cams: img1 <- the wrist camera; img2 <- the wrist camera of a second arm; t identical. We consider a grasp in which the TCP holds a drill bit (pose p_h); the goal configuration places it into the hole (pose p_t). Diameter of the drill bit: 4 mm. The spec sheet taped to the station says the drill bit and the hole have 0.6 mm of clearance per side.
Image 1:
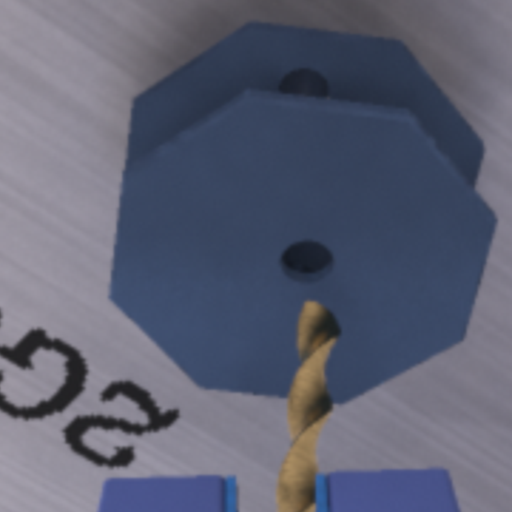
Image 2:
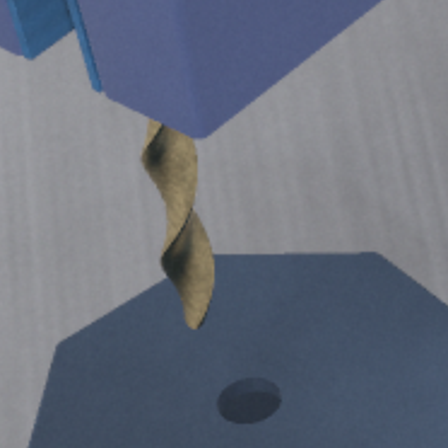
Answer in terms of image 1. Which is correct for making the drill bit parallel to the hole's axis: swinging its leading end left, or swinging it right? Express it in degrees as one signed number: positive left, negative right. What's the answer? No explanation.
+5
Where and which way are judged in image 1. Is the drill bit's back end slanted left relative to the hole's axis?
Yes
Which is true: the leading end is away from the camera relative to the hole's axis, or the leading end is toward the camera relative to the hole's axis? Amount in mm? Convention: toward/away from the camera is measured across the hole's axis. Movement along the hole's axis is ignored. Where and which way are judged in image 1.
Toward, 2 mm
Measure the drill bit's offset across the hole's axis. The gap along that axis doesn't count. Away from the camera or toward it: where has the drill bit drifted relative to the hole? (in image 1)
Toward it
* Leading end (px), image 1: [321, 314]
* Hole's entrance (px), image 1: [307, 262]
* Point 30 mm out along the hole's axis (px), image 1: [311, 479]
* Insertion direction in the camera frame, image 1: [0.04, -0.60, 0.80]
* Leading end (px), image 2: [195, 310]
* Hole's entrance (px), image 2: [249, 400]
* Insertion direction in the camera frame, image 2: [0.09, 0.64, 0.76]
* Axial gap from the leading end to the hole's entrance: 11 mm
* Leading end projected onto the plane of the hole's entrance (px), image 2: [220, 410]
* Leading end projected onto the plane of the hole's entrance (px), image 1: [319, 244]
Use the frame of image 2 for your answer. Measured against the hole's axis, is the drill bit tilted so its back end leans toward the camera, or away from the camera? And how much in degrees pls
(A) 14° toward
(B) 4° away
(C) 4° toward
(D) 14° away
C
